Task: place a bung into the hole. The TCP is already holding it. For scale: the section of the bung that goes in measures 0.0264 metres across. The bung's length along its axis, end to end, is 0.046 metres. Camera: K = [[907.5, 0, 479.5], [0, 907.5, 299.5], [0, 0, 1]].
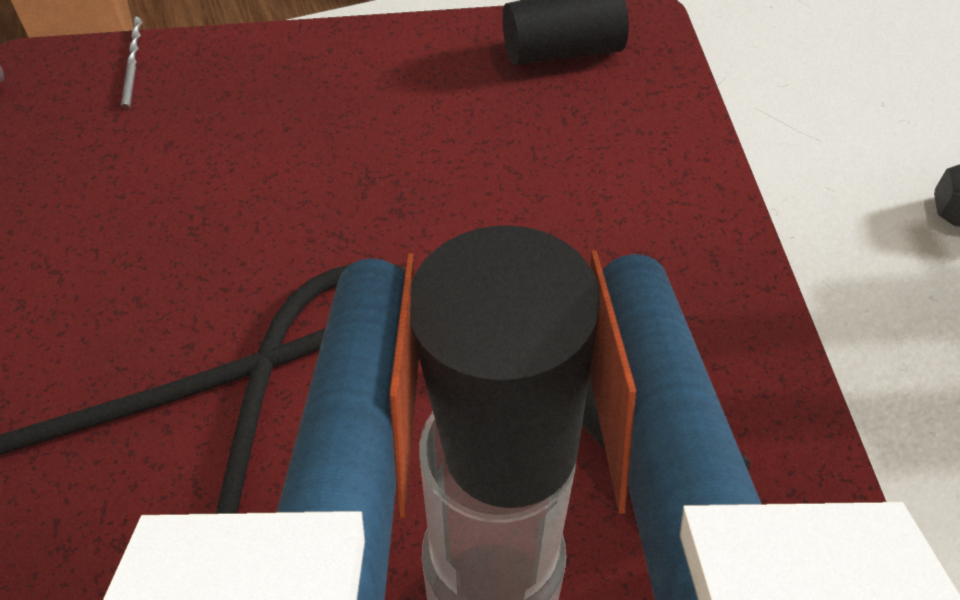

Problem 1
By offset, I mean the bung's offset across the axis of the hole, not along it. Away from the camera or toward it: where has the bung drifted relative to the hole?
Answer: Toward it
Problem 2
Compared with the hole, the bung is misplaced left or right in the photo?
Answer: Right
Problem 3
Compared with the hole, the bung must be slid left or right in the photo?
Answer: Left
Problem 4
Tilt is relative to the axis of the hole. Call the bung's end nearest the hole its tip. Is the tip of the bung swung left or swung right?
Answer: It's swung right.
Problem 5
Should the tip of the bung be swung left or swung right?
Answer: It should be swung left.
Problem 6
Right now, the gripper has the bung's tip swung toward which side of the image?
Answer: Right
